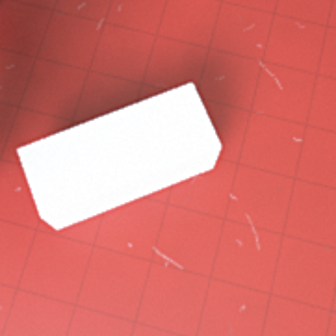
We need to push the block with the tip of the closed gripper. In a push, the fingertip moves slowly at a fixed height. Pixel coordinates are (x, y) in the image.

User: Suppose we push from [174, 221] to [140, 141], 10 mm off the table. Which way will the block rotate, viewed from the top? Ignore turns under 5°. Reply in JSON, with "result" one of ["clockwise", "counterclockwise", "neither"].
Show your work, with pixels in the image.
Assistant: In the image, it goes mostly up.
The center of mass is at [121, 159]. Projected to the push's height, it's at [123, 164].
The push's line passes right of the center of mass.
Pushing up, right of the center of mass, turns it counterclockwise.
Answer: {"result": "counterclockwise"}
